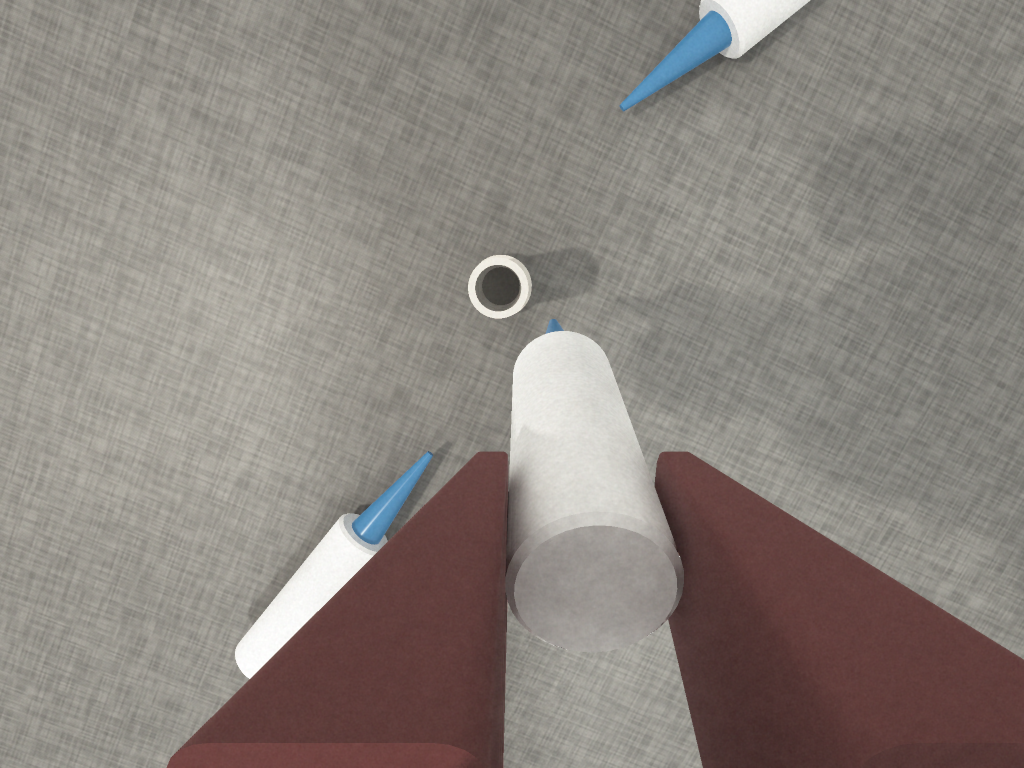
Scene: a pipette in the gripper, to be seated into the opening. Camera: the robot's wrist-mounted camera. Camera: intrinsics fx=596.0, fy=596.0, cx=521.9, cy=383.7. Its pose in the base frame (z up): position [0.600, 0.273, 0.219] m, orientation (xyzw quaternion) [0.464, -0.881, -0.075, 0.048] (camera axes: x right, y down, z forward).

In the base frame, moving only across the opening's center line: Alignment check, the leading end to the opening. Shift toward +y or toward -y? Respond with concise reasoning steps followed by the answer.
Move to the right ≈ -14.1 mm, along [-0.56, -0.83, 0.00]
Move toward the bottom of the picture ≈ -8.8 mm, along [-0.83, 0.56, 0.00]
y: -14.1 × -0.83 + -8.8 × 0.56 = 6.8 mm
Answer: +y
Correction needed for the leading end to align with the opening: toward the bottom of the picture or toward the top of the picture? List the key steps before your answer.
Leading end at (553, 322), opening at (498, 288)
Gap along the axis ≈ 0.4 mm
Pushed straight in, it lands at (553, 322)
Its miss has a component of 34.6 px toward the bottom of the picture
Scale that way ≈ 3.93 px/mm
Offset = 34.6 / 3.93 = 8.8 mm
Answer: Up
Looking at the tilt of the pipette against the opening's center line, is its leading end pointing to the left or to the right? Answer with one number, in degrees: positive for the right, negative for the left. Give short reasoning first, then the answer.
Leading end at (553, 322)
50 mm back along its center line: (566, 407)
If it were straight, that would be at (572, 344)
The difference has a component of 4.3 px to the left
At about 5.63 px/mm, that's 4.3 / 5.63 = 0.8 mm
Its back end leans asin(0.8 / 50) = 1° that way, so its leading end points to the right
Answer: 1
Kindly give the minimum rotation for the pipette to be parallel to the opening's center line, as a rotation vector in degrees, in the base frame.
[8, 11, 0]
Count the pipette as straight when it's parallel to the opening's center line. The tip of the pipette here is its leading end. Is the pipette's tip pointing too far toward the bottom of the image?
No
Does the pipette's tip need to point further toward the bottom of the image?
Yes
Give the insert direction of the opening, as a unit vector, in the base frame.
[0.00, 0.00, -1.00]
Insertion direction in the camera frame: [-0.02, -0.18, 0.98]
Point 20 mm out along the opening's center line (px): (496, 289)
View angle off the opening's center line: 2 degrees
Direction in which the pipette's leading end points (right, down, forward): [0.00, -0.40, 0.92]
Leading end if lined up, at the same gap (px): (498, 288)
